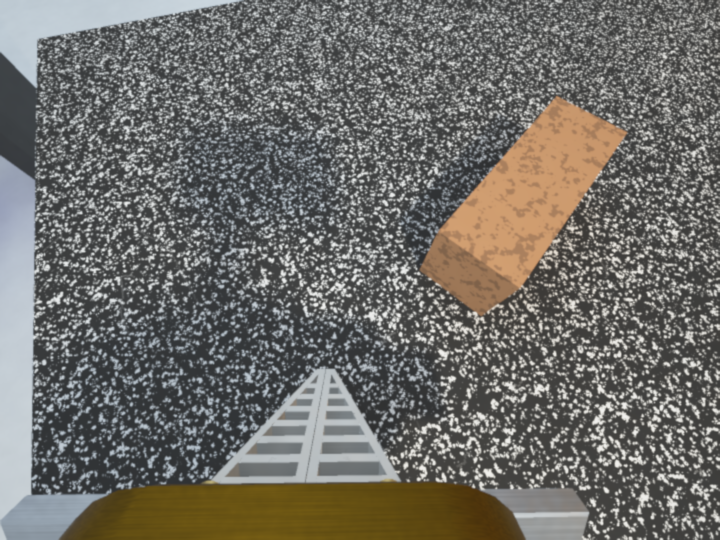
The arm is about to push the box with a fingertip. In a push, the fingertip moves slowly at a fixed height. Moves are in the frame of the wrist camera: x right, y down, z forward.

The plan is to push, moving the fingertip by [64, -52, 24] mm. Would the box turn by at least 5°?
No.
